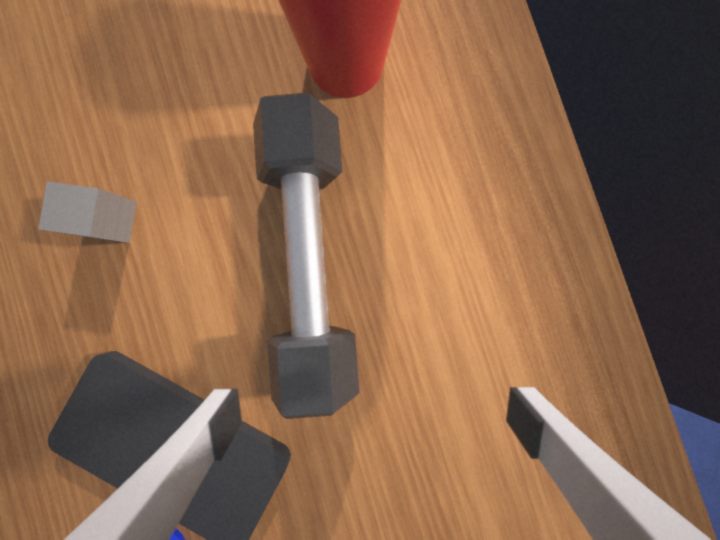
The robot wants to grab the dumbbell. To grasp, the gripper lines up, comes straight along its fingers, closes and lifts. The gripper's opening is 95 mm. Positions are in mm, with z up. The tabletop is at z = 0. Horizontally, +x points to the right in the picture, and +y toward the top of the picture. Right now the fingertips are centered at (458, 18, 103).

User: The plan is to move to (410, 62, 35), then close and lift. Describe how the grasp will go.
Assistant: It slips out of the fingers as they lift.
